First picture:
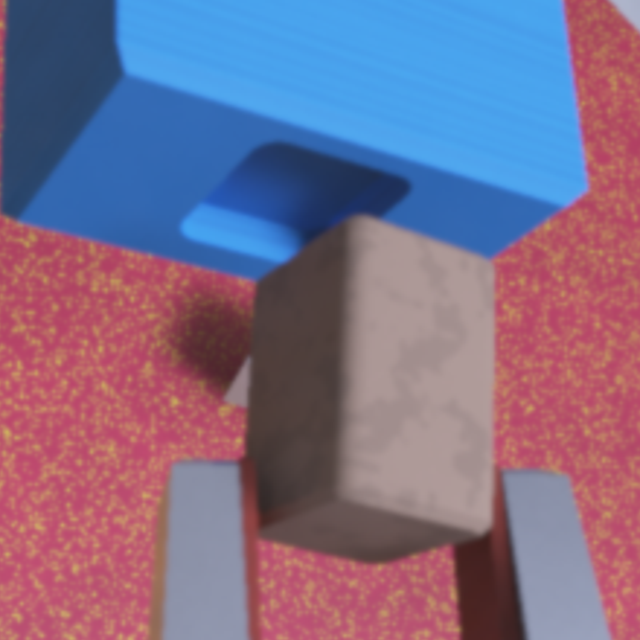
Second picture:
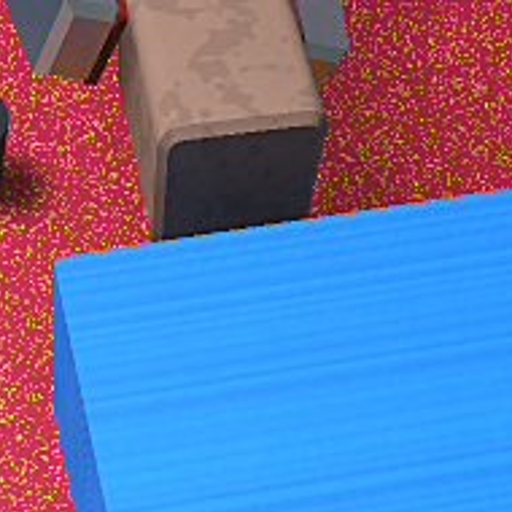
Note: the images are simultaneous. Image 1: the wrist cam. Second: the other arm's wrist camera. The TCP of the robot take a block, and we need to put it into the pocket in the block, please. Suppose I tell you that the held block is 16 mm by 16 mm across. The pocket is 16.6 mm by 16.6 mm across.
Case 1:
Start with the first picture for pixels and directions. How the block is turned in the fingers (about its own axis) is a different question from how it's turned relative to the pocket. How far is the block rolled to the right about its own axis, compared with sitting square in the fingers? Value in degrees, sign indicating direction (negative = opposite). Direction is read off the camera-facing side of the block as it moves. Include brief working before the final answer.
Across its tip, its midline runs from [304, 247] to [435, 290]
Square in the fingers, that would run from [291, 260] to [451, 277]
So it's rolled about 22° to the right
=> 22

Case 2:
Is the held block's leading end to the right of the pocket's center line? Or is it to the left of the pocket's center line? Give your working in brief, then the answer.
Tip at [371, 269], pocket at [293, 209]
Gap along the axis ≈ 8.3 mm
Pushed straight in, it lands at [365, 189]
Its miss has a component of 73.3 px to the right
Scale that way ≈ 11.19 px/mm
Offset = 73.3 / 11.19 = 6.6 mm
=> Right

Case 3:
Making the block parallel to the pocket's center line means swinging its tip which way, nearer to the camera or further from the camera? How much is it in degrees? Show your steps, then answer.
If it were straight, the block would be seen about 60° from end-on
It's seen about 62° from end-on
Its back end leans 62 - 60 = 2° further from the camera, so its tip points nearer to the camera
=> 2 degrees further

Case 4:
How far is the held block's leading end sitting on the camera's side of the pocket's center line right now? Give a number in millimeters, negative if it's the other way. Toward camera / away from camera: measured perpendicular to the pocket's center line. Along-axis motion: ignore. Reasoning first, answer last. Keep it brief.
The first picture: tip at [371, 269], pocket at [293, 209]
The second picture: tip at [237, 191], pocket at [289, 289]
Let g be the gap along the axis, d the offset away from the first picture's camera, and s the offset to the right in the first picture
s ≈ 6.5 mm
In the first picture it looks 5.9 mm out along the axis: 0.84 g + 0.55 d - 0.02 s = 5.9
In the second picture it looks 10.4 mm out along the axis: 0.85 g - 0.29 d + 0.44 s = 10.4
Solving: g = 8.3 mm, d = -1.7 mm
=> 1.7

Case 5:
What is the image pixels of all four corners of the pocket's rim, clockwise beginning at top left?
[265, 135], [423, 182], [317, 271], [172, 233]

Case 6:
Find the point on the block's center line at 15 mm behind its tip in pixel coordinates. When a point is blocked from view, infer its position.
[365, 427]

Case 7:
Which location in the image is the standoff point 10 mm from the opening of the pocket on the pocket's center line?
[298, 303]

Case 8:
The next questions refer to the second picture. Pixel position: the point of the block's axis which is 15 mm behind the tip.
[209, 80]

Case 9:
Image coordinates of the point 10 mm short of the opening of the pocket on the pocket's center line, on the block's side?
[266, 206]

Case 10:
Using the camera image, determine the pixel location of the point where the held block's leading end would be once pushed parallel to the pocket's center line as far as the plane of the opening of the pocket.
[257, 262]
